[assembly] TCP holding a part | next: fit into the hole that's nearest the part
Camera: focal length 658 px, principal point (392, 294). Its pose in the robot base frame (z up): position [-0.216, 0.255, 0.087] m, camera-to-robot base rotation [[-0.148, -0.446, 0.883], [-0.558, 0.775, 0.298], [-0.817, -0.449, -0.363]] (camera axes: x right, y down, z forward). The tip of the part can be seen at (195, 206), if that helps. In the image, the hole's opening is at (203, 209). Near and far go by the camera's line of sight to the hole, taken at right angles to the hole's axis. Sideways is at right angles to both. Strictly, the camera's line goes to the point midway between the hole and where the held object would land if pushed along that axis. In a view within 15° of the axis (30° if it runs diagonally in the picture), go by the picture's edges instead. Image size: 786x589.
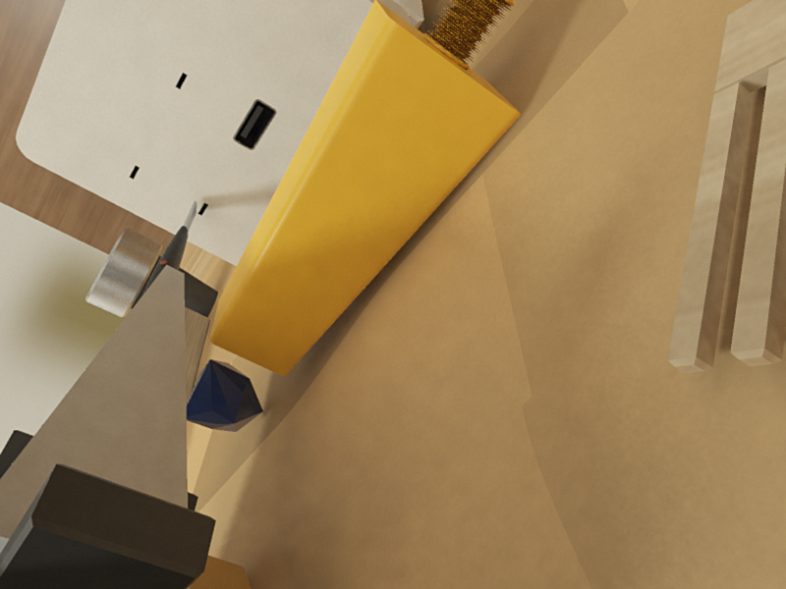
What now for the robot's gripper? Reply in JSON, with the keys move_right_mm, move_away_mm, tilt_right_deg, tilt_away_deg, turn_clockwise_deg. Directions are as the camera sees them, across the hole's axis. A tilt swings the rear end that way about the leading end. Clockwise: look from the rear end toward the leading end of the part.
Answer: {"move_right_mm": 2.1, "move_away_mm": 0.7, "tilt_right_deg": 0, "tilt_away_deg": 0, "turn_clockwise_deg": 22}

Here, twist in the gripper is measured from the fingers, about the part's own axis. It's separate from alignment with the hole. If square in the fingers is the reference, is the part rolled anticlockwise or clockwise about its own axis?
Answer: Anticlockwise

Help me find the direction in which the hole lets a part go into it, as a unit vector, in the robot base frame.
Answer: [0.97, -0.26, 0.00]

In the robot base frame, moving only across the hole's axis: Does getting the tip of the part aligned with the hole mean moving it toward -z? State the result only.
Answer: Yes

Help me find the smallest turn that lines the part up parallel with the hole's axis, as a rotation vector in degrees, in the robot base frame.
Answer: [0, 0, 0]

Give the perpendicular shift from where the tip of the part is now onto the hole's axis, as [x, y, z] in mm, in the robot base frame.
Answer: [0.1, 0.5, -2.1]

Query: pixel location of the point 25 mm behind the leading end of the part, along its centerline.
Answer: (171, 261)

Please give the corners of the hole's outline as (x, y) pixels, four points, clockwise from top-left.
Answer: (204, 202), (208, 204), (201, 216), (197, 213)

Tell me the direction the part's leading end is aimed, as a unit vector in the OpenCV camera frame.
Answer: [0.00, -0.63, 0.78]

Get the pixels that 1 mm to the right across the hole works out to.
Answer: 3.8

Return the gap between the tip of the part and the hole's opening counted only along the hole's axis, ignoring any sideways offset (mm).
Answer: 1.4 mm

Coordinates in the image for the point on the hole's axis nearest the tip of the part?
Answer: (202, 211)

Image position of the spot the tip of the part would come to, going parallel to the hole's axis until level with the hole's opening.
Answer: (196, 204)
